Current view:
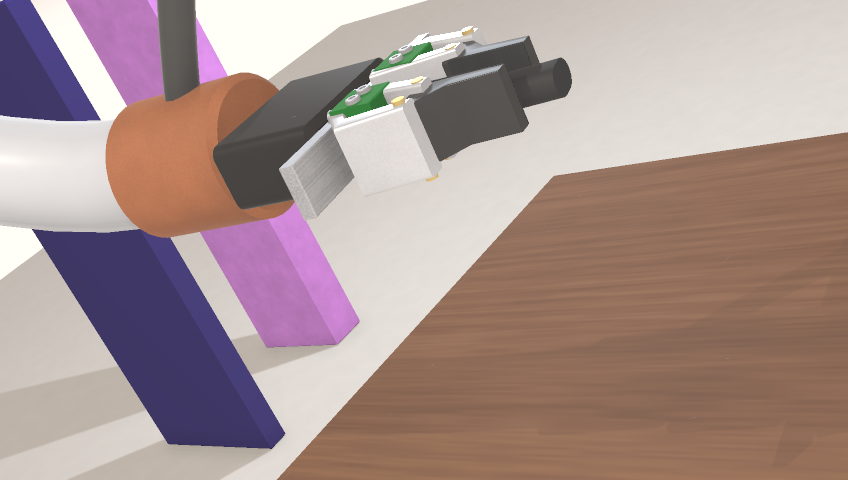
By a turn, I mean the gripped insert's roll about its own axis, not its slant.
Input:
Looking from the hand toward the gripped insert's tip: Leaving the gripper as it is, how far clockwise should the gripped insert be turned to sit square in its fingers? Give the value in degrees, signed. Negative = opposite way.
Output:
-4.2

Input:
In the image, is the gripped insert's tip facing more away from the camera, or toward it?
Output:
toward
